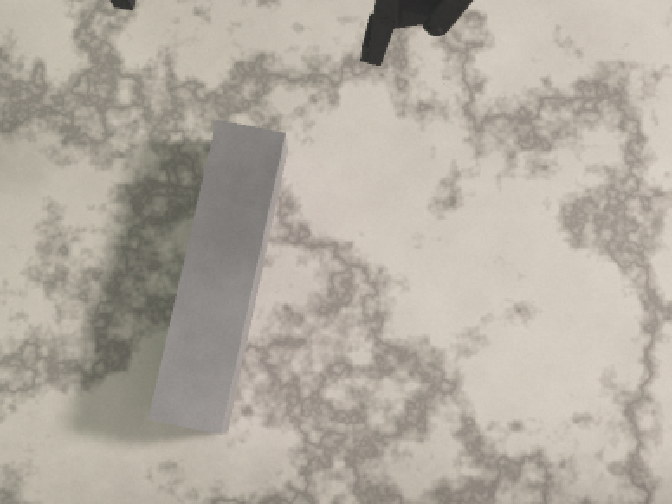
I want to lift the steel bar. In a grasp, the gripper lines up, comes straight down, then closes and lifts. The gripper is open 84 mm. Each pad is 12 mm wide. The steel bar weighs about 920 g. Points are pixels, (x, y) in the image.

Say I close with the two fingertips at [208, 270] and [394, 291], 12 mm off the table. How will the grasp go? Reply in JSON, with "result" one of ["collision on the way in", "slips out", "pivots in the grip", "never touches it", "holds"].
{"result": "collision on the way in"}
